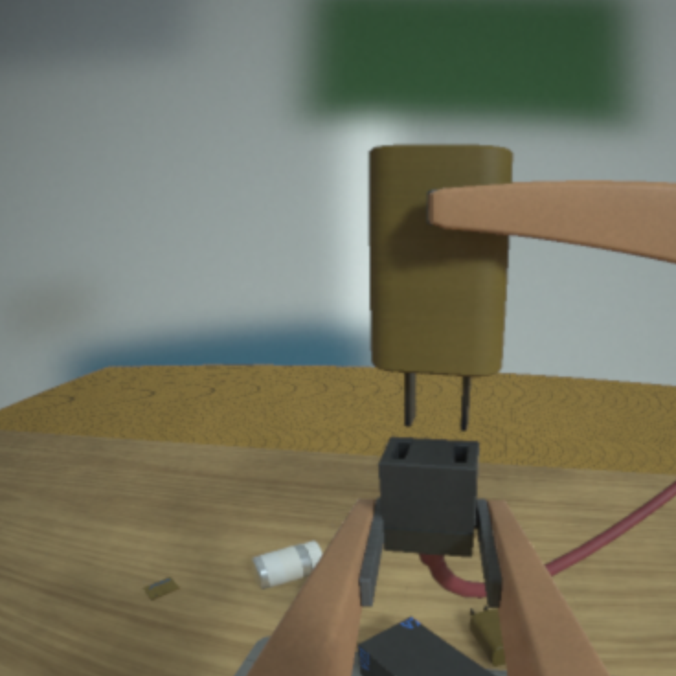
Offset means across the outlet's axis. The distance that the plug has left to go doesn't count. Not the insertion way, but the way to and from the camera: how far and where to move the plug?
11 mm closer to the camera

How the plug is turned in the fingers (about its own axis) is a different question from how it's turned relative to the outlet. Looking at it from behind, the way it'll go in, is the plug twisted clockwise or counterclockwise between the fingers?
clockwise

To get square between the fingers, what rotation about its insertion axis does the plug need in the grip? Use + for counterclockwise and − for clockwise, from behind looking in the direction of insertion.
20°

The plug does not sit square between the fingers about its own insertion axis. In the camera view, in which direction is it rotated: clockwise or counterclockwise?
Clockwise

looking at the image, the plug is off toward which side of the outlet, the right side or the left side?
the right side

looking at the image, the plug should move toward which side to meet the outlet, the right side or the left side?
the left side

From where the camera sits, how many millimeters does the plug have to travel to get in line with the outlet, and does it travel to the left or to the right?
2 mm, to the left
